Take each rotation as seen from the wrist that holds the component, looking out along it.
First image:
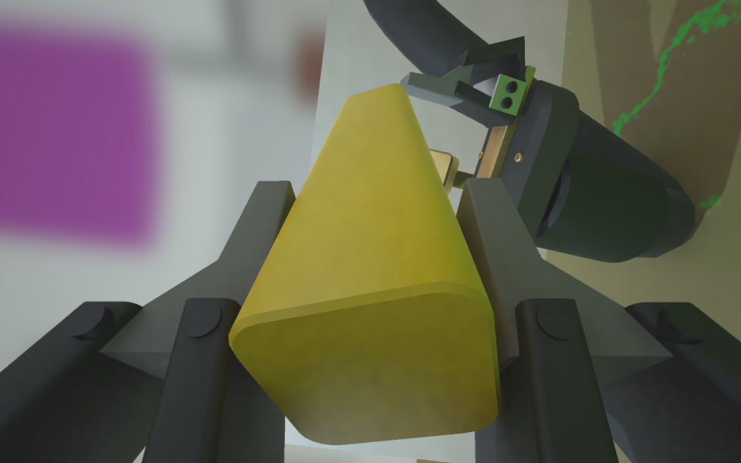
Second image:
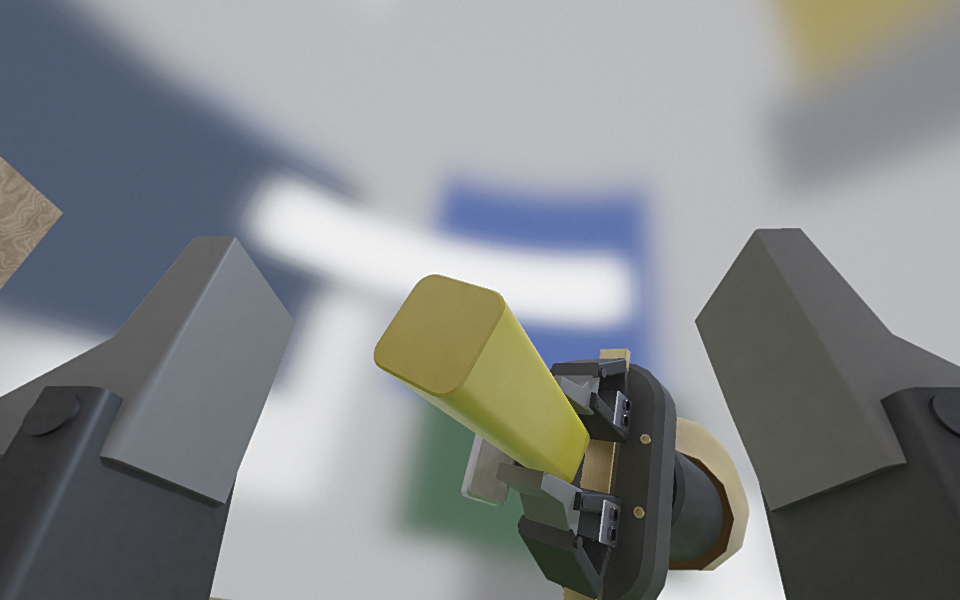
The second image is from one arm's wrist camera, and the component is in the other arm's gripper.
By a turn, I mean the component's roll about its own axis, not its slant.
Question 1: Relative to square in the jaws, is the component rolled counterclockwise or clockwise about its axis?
Counterclockwise

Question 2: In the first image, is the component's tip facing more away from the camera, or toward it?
Away

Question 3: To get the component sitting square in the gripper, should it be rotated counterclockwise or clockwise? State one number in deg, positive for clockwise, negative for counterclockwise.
14
